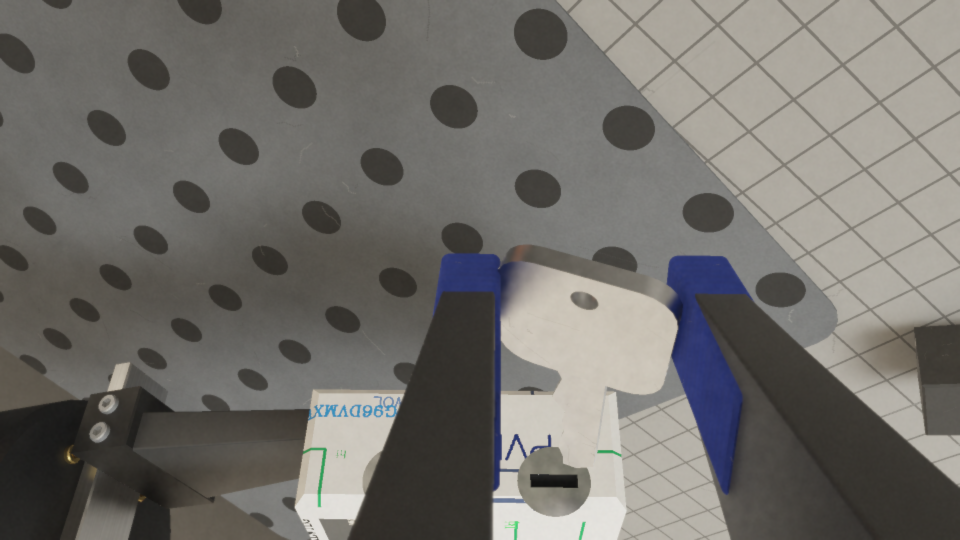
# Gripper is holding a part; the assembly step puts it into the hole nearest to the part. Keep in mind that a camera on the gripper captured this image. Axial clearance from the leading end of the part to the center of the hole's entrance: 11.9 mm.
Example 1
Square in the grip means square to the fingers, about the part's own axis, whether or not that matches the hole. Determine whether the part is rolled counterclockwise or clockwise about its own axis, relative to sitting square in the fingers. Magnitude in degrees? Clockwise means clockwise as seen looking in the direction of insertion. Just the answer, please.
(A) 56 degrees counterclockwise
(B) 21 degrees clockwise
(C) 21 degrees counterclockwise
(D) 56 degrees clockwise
B
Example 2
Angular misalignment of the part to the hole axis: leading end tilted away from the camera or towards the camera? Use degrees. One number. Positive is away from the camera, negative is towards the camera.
0
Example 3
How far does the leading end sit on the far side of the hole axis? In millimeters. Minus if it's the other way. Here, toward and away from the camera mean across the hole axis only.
-0.4
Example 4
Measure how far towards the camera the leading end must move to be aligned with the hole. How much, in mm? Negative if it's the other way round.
-0.4
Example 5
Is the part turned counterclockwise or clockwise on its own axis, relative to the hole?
Clockwise
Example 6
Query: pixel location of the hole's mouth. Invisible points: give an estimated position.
x=554, y=481
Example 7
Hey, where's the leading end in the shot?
x=571, y=460
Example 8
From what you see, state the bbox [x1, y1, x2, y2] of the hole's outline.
[530, 474, 578, 488]
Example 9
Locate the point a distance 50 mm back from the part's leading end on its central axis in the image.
x=585, y=310
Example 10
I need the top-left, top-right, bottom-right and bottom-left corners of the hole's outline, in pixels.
x=530, y=474, x=577, y=474, x=578, y=488, x=530, y=487
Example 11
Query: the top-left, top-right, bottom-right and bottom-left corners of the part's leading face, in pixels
x=566, y=453, x=579, y=458, x=576, y=468, x=562, y=463
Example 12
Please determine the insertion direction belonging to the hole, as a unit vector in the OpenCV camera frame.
[0.02, 0.60, 0.80]
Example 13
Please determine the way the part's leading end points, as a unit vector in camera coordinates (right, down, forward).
[0.05, 0.61, 0.79]
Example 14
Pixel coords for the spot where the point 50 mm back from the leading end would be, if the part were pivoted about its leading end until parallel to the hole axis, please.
x=596, y=313
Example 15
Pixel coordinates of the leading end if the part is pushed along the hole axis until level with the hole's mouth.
x=567, y=485
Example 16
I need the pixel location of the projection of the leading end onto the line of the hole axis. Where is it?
x=557, y=456
